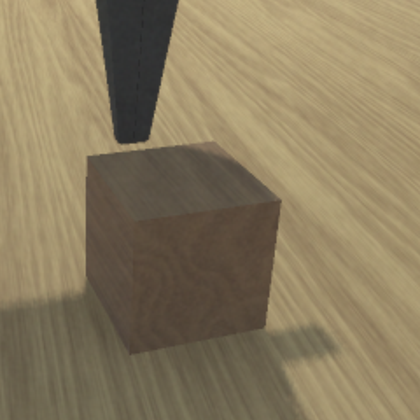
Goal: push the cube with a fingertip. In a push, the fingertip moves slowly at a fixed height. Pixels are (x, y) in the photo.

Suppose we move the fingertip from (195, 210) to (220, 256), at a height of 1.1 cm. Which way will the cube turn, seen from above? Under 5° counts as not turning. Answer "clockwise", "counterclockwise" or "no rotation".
clockwise
